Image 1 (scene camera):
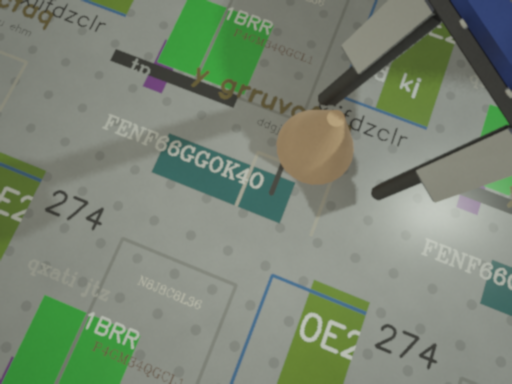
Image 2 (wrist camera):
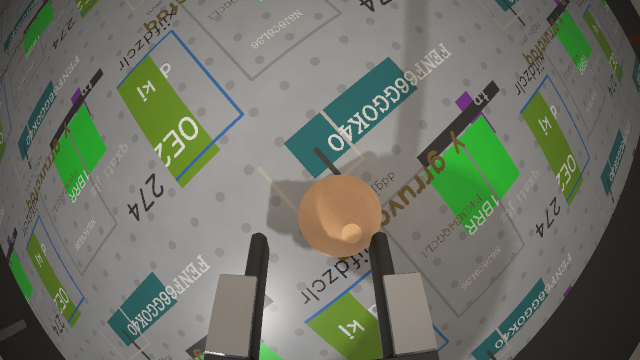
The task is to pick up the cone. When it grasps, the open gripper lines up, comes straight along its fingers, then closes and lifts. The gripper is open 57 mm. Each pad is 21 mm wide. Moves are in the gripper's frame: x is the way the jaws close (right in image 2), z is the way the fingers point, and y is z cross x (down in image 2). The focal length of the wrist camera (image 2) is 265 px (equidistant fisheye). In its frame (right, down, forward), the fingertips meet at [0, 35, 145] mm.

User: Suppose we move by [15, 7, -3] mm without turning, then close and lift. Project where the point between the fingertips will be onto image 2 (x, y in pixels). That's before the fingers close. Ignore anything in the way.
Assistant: [345, 253]

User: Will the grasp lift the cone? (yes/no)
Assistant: no
